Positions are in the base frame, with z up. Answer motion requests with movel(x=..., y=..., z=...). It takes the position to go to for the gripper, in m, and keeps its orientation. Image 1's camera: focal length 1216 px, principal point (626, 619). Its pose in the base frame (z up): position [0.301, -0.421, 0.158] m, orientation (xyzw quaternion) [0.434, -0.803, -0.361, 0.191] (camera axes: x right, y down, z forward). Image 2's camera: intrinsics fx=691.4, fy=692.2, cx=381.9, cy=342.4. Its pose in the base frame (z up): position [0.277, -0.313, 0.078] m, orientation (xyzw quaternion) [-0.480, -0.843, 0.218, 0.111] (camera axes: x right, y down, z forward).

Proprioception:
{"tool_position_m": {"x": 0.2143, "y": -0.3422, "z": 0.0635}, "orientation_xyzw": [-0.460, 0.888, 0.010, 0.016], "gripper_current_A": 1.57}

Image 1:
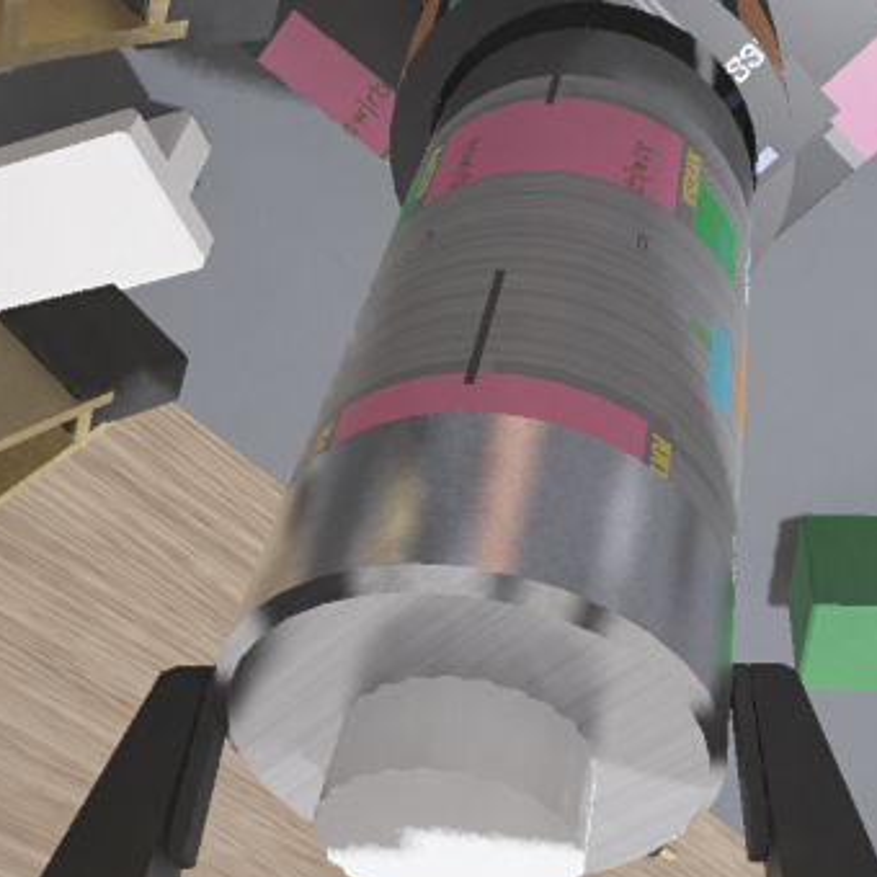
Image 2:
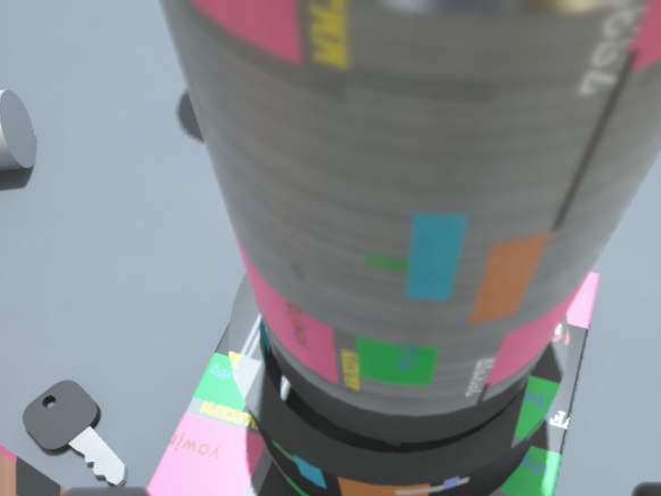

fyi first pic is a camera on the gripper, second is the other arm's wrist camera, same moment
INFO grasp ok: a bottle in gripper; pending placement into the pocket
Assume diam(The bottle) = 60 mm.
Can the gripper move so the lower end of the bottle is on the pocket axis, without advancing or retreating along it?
movel(x=0.2157, y=-0.3433, z=0.0635)
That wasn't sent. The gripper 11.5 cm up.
movel(x=0.2143, y=-0.3422, z=0.1785)
